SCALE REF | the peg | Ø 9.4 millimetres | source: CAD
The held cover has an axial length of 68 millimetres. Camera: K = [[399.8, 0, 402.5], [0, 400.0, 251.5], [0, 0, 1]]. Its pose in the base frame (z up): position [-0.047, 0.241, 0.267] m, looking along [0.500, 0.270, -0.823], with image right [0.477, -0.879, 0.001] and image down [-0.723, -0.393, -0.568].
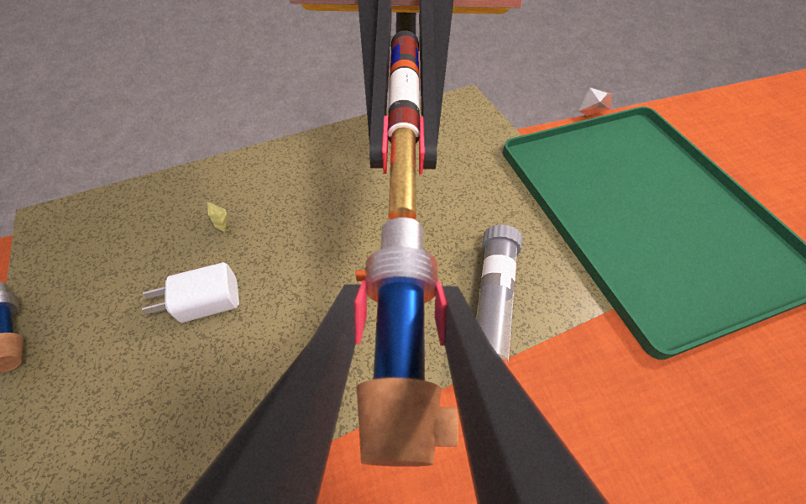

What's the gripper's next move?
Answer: It's lined up and straight, so guide it straight on.
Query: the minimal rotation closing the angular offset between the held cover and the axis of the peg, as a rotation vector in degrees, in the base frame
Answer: [0, 0, 0]
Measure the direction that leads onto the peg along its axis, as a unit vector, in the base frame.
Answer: [0.88, 0.47, 0.04]
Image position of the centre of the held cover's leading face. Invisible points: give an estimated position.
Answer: (402, 229)
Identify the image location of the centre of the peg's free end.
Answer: (402, 216)
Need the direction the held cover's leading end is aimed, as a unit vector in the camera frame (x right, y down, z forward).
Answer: [0.02, -0.85, 0.53]
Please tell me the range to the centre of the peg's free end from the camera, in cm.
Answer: 13.5 cm
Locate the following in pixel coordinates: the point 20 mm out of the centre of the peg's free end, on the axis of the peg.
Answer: (401, 267)
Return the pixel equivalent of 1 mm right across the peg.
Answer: 3.0
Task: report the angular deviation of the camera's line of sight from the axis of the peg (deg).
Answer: 53°
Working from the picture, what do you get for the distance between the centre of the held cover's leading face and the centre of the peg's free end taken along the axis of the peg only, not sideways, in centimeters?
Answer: 0.6 cm
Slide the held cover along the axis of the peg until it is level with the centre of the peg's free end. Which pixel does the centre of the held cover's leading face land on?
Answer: (402, 215)
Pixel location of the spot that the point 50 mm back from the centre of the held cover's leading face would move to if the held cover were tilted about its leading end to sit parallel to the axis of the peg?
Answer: (400, 385)
